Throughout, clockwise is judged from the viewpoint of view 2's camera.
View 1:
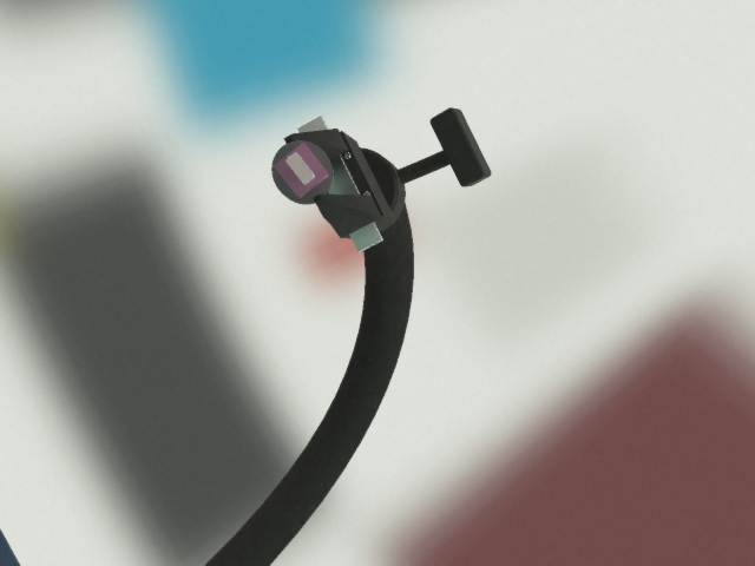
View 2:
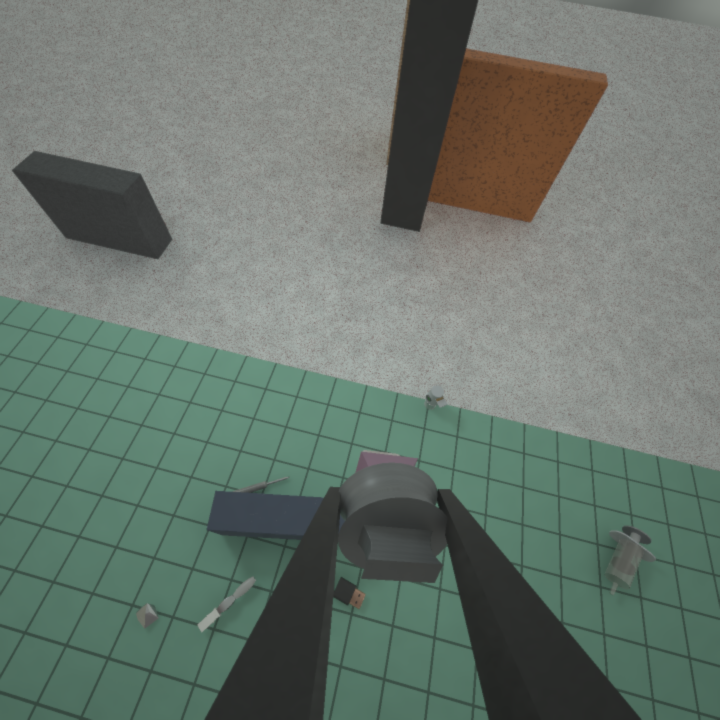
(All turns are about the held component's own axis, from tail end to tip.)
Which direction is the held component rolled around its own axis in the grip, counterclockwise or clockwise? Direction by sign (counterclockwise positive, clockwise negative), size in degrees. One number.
-12
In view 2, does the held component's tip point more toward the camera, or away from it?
Away
